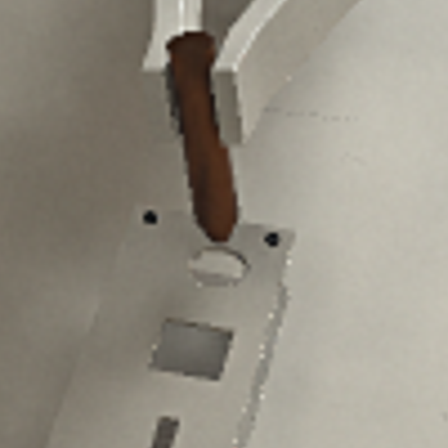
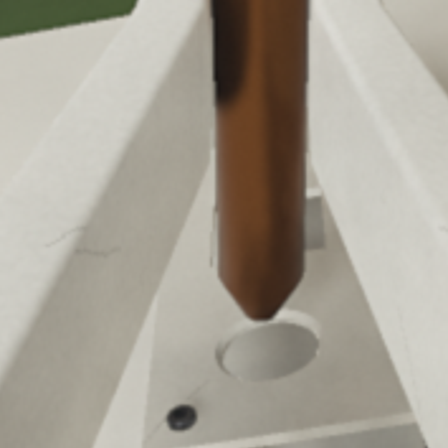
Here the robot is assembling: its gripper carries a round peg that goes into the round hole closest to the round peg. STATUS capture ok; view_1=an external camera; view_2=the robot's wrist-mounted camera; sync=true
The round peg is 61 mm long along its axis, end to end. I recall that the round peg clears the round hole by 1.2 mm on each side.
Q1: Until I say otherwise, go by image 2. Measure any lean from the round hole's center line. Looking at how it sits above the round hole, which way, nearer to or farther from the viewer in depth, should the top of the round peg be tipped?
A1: Away from the viewer
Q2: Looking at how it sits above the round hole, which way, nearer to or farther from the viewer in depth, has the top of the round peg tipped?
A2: Toward the viewer
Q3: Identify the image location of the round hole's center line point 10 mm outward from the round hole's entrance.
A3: x=256, y=288
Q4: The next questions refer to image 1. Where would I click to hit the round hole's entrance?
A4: x=218, y=266
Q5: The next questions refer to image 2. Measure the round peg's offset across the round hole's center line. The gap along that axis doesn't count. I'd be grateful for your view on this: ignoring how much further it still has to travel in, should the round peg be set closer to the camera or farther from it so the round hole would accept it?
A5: farther
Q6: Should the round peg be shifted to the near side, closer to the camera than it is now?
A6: No
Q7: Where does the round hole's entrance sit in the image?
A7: x=269, y=344
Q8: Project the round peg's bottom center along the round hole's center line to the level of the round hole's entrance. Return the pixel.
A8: x=270, y=355
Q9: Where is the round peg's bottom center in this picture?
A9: x=260, y=310
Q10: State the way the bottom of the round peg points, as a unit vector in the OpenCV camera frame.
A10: [0.00, 0.87, 0.48]
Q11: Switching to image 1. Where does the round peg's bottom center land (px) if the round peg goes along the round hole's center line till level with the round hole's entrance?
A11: x=219, y=260
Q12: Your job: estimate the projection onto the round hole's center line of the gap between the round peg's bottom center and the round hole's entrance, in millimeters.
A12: 7.9
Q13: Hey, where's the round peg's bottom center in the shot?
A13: x=220, y=239
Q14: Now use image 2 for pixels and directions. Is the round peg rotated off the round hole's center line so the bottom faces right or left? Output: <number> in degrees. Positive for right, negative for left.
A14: -9.9
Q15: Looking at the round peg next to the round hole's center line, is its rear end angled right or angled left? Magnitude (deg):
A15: 9.9° right
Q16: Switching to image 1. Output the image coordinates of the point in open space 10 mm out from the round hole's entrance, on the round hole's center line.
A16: x=219, y=240
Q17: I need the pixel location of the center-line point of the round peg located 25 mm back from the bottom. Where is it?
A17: x=208, y=162
